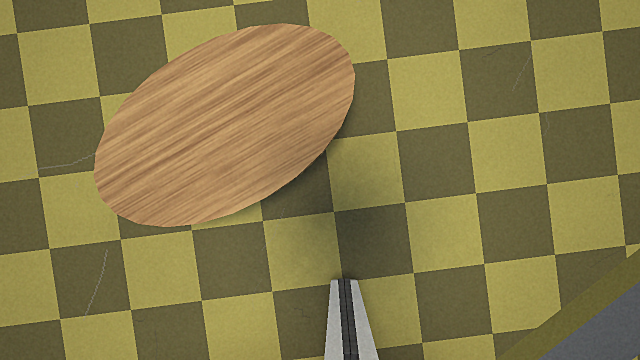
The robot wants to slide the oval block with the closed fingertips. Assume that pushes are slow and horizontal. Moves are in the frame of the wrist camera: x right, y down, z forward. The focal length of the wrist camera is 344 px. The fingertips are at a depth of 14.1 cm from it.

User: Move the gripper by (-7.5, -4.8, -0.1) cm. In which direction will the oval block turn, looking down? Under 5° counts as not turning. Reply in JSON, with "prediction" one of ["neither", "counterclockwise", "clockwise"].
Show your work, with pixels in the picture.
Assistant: The push goes from (343, 286) to (159, 170).
In the picture, it goes mostly left.
The center of mass is at (230, 129).
The push's line passes below the center of mass.
Pushing left, below the center of mass, turns it clockwise.
Answer: {"prediction": "clockwise"}

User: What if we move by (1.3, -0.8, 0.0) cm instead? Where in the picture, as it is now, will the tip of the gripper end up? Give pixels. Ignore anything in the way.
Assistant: (375, 267)

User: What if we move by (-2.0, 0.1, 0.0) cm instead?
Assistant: (294, 289)

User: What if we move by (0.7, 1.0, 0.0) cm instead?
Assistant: (360, 310)

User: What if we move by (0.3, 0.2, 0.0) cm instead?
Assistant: (350, 290)

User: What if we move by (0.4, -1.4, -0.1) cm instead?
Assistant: (354, 251)

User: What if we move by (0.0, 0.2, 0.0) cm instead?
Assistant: (343, 291)
